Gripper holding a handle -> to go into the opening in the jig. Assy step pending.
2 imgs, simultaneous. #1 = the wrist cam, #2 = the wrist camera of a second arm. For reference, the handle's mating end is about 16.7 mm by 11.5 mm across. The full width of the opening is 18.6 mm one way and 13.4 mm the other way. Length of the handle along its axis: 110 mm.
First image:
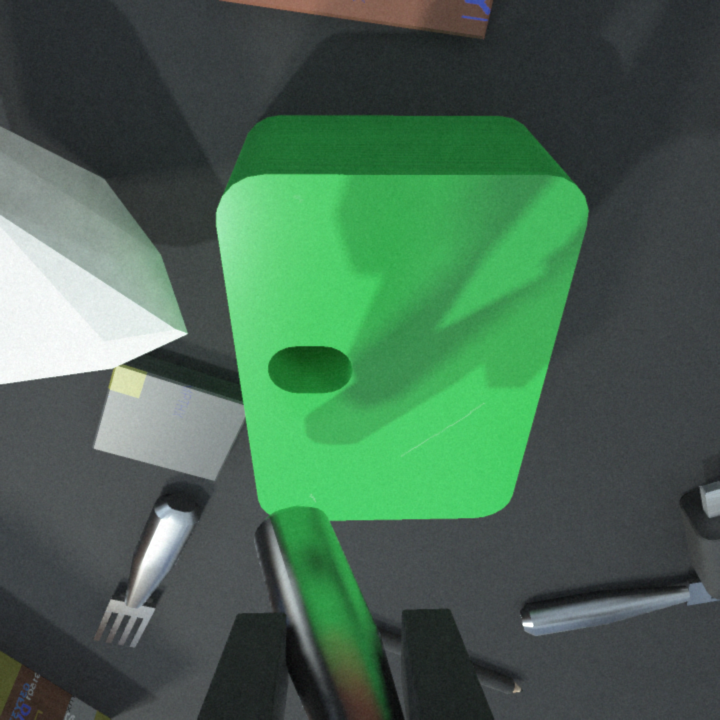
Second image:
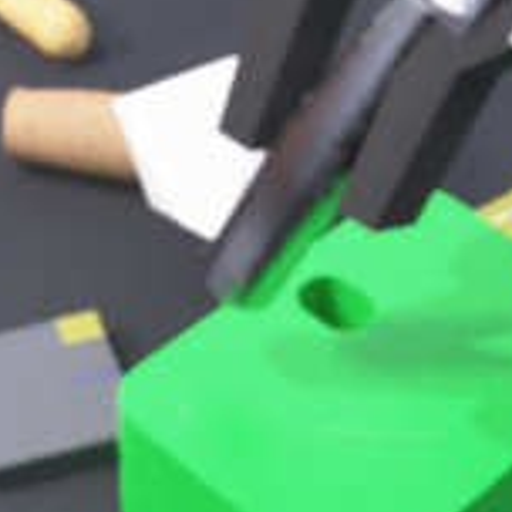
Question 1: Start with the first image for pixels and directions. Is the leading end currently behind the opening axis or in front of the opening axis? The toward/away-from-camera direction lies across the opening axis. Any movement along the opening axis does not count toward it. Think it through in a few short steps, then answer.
The first image: leading end at [287, 519], opening at [310, 370]
The second image: leading end at [229, 290], opening at [336, 303]
Let g be the gap along the axis, d the offset away from the first image's camera, and s the offset to the right in the first image
s ≈ -2.5 mm
In the first image it looks 33.7 mm out along the axis: 0.63 g + 0.77 d + 0.01 s = 33.7
In the second image it looks -0.2 mm out along the axis: 0.71 g - 0.52 d - 0.47 s = -0.2
Solving: g = 18.8 mm, d = 28.4 mm
So: behind
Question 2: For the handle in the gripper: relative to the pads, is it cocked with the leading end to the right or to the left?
left
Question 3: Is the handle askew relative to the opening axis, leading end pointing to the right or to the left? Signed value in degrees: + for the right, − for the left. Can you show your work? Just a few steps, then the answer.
Leading end at [287, 519]
30 mm back along its center line: [326, 627]
If it were straight, that would be at [276, 657]
The difference has a component of 46.7 px to the right
At about 5.54 px/mm, that's 46.7 / 5.54 = 8.4 mm
Its tail end leans asin(8.4 / 30) = 16° that way, so its leading end points to the left
So: -16
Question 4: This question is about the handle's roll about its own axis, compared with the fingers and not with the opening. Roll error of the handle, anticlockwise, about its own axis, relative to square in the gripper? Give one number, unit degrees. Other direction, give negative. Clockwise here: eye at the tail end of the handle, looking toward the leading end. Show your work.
Across its leading end, its midline runs from [265, 525] to [309, 514]
Square in the fingers, that would run from [265, 525] to [309, 515]
So it's rolled about 2° anticlockwise
So: +2
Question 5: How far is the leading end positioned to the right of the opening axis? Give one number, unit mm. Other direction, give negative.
-2.5
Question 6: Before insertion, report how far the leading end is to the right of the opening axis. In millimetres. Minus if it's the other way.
-2.5
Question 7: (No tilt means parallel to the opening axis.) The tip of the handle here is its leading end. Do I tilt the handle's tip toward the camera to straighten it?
Yes.
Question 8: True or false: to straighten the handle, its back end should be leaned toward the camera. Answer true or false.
false
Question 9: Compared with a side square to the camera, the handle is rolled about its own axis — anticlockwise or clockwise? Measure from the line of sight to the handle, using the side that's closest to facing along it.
clockwise
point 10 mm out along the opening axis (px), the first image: [308, 401]
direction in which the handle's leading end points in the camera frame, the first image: [-0.34, -0.40, 0.85]
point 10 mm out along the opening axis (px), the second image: [341, 268]
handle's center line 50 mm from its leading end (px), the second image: [353, 102]
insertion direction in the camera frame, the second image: [0.02, 0.59, 0.81]
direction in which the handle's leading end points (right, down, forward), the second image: [-0.35, 0.48, 0.80]
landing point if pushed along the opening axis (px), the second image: [225, 356]
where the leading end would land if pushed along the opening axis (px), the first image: [293, 457]
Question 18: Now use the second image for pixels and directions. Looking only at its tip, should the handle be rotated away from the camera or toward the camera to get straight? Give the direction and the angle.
Toward the camera, 2°
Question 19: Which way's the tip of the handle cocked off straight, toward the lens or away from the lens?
Away
